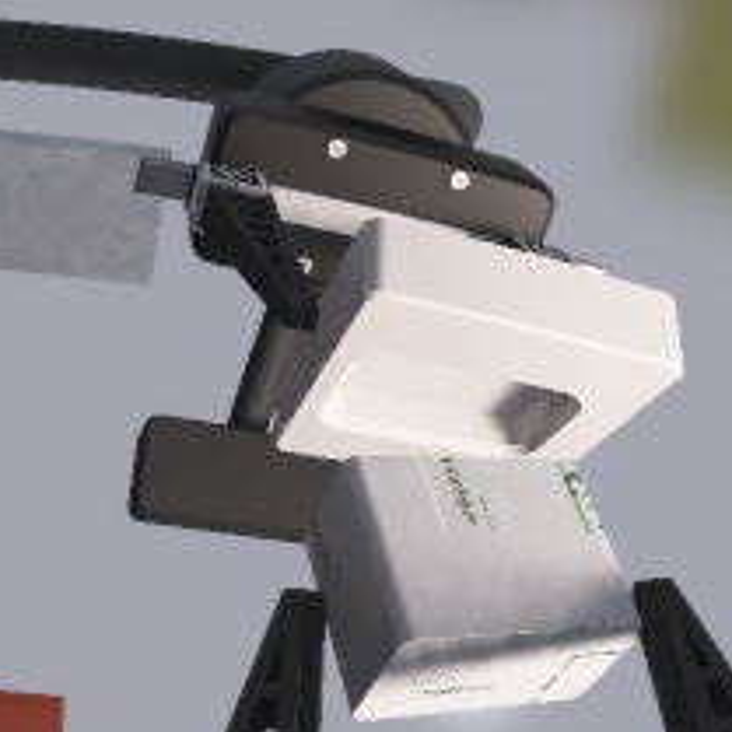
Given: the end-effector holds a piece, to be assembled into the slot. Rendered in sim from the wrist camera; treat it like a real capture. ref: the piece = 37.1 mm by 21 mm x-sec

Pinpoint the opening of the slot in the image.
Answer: [449, 410]
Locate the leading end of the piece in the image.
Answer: [440, 502]
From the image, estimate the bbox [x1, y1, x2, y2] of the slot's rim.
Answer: [323, 356, 580, 457]
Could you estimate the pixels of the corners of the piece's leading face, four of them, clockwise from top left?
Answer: [344, 453], [579, 460], [518, 543], [300, 547]
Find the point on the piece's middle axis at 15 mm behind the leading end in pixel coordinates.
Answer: [471, 589]
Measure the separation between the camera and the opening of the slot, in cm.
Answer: 19.7 cm
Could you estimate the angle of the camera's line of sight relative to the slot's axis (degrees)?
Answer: 61
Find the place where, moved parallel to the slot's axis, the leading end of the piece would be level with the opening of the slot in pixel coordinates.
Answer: [438, 308]
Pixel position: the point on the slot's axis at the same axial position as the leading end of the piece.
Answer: [452, 581]
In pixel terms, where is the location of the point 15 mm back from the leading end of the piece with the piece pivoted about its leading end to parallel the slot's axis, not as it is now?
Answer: [441, 601]
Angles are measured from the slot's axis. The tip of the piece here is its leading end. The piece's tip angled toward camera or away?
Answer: away
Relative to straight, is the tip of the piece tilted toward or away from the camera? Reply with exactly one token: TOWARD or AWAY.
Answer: AWAY
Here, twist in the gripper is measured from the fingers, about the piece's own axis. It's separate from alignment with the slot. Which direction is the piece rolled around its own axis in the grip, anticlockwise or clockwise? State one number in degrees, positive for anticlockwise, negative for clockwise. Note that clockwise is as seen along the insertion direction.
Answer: -22
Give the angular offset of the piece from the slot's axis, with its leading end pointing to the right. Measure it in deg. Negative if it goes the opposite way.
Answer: -16
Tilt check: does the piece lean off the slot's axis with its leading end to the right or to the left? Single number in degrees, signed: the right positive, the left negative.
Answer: -16
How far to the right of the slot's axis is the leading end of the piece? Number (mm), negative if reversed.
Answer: -2
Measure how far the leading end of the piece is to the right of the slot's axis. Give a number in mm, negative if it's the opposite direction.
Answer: -2
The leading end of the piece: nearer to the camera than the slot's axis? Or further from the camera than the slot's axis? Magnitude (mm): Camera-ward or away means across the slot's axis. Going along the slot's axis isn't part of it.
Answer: 34 mm nearer
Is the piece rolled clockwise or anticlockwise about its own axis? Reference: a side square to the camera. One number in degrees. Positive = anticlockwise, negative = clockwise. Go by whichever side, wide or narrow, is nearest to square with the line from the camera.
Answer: -34
